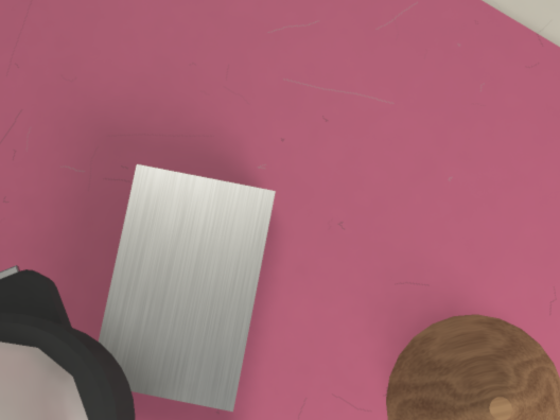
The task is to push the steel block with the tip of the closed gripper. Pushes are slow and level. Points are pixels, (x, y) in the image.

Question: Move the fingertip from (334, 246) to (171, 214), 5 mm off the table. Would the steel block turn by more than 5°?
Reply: Yes
